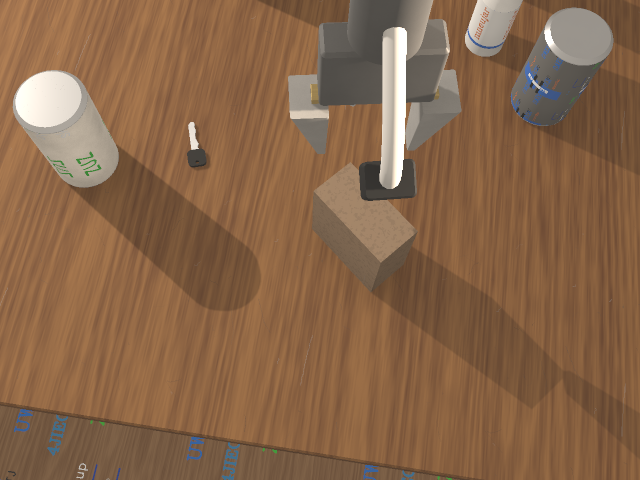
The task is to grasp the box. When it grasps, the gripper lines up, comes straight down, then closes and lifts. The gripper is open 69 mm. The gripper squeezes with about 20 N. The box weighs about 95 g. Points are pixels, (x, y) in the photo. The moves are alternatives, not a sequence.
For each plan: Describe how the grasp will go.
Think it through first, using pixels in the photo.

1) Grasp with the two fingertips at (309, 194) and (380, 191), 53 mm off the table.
Way in: clear.
The fingers overlap it by 41 mm from their tips.
They meet a corner or a slope.
That's too steep for friction to hold.
Answer: It slips out as the fingers close.

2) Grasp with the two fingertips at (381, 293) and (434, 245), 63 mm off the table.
Way in: clear.
Between the pads: nothing. They close 6 mm to the side of it.
Answer: The fingers miss it, and close on air.

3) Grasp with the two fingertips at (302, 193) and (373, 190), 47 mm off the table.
Way in: clear.
The fingers overlap it by 48 mm from their tips.
They meet a corner or a slope.
That's too steep for friction to hold.
Answer: It slips out as the fingers close.

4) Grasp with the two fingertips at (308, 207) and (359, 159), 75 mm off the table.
Way in: clear.
The fingers overlap it by 19 mm from their tips.
Width at the pads: 45 mm
Once gripped, the pads press on it head-on.
Weight: about 95 g
Center of mass: (361, 230), 43 mm horizontally from the middle of where it's gripped
The pads can hold that.
Answer: It's held firmly, and lifts cleanly.

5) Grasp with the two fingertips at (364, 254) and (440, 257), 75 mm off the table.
Way in: a finger hits the box at (366, 240).
Answer: A finger hits the box on the way in.

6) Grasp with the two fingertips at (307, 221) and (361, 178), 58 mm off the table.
Way in: clear.
The fingers overlap it by 36 mm from their tips.
Width at the pads: 44 mm
Once gripped, the pads press on it head-on.
Weight: about 95 g
Center of mass: (361, 230), 40 mm horizontally from the middle of where it's gripped
The pads can hold that.
Answer: It's held firmly, and lifts cleanly.
